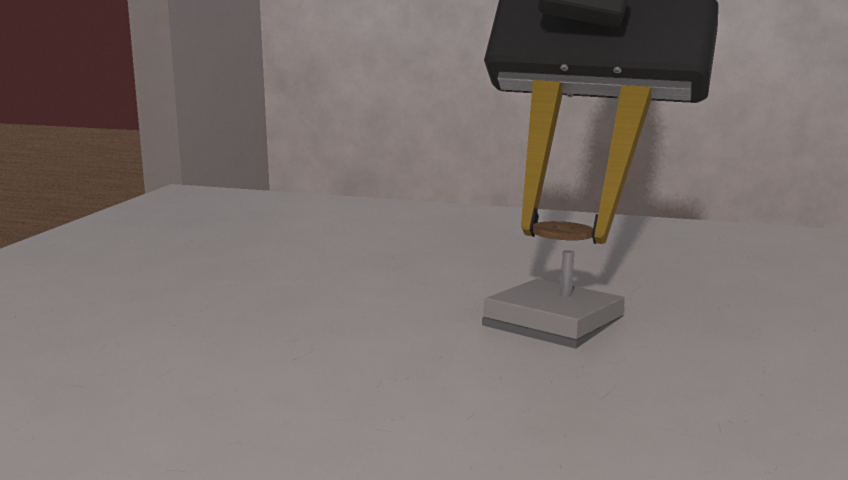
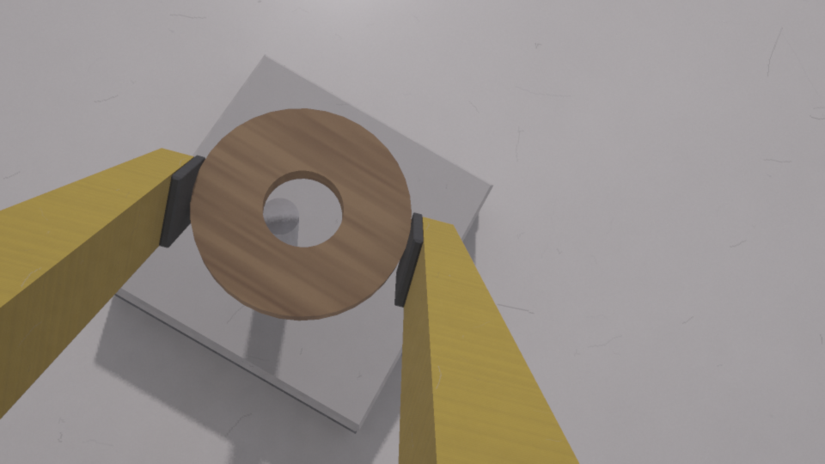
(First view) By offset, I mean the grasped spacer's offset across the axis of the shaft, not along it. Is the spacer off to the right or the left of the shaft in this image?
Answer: The left

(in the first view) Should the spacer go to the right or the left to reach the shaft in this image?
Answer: The right

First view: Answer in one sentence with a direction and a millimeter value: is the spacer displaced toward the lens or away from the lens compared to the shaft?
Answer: It is displaced 3 mm away from the lens.
